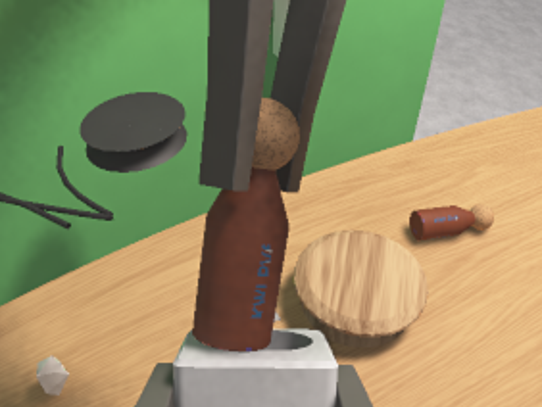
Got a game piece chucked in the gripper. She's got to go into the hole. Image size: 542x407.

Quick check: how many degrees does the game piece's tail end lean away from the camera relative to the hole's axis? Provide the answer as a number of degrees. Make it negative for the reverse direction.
-5

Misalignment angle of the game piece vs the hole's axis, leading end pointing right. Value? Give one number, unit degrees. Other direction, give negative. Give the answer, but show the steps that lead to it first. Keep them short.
Leading end at (231, 337)
50 mm back along its center line: (253, 182)
If it were straight, that would be at (232, 180)
The difference has a component of 21.6 px right
At about 3.33 px/mm, that's 21.6 / 3.33 = 6.5 mm
Its tail end leans asin(6.5 / 50) = 7° that way, so its leading end points left
=> -7

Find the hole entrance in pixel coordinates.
(272, 339)

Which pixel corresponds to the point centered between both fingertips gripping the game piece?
(252, 188)

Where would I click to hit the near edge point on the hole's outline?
(273, 350)

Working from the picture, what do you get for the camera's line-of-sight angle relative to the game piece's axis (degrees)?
71 deg

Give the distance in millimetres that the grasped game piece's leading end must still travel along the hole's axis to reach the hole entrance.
2.0 mm

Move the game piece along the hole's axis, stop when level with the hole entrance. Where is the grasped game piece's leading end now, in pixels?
(231, 343)
